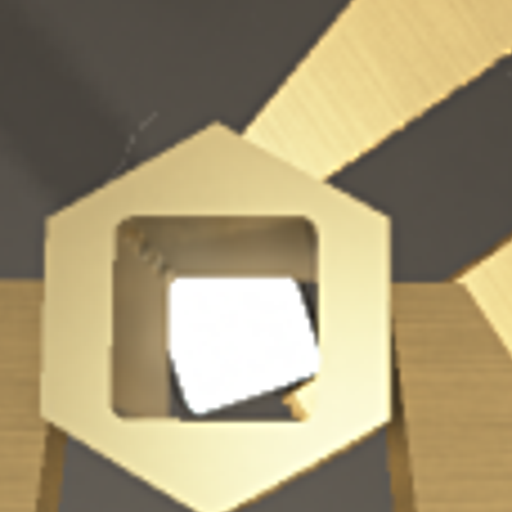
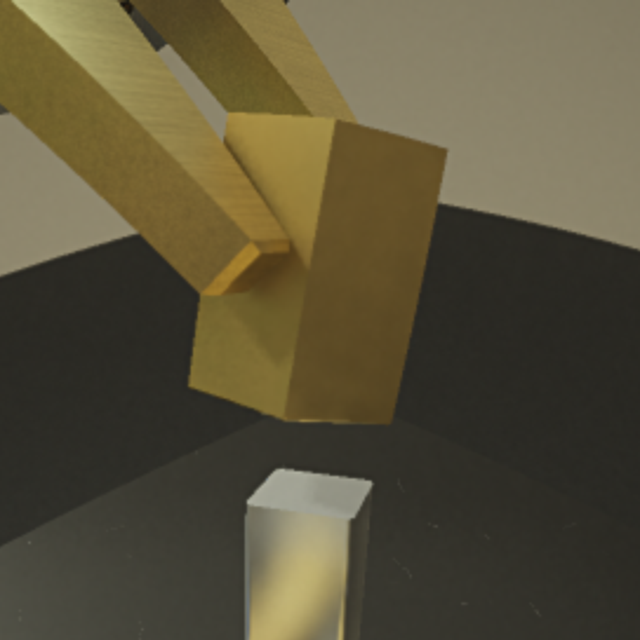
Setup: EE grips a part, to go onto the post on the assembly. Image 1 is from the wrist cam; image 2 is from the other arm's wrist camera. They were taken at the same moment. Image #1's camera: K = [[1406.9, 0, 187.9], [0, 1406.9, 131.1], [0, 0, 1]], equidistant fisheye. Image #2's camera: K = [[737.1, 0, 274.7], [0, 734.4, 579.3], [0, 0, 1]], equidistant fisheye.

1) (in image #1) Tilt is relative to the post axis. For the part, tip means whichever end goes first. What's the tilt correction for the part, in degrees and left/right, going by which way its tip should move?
5° left
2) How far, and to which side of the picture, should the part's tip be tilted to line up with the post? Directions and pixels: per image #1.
5° to the left
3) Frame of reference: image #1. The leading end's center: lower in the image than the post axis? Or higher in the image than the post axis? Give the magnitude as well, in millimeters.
lower, 2.4 mm
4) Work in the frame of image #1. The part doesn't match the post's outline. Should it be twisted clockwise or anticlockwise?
anticlockwise
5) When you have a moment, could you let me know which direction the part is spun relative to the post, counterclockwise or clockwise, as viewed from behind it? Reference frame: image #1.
Clockwise
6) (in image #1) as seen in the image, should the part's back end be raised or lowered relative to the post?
it should be lowered.
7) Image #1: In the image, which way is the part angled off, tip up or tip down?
Tip down
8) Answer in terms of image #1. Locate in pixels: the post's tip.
[236, 327]
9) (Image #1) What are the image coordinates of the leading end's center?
[246, 357]
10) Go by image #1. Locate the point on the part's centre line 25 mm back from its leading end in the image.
[220, 326]
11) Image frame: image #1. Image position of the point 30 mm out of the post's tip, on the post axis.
[238, 330]
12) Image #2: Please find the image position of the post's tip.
[312, 492]
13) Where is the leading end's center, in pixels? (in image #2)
[294, 392]
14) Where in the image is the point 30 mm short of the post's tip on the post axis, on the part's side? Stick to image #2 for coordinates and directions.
[321, 237]
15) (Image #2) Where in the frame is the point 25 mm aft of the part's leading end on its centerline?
[332, 177]
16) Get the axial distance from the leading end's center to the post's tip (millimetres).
12.0 mm
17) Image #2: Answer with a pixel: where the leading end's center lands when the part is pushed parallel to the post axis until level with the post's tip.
[291, 489]
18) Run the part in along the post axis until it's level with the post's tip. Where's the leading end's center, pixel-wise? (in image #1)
[245, 353]
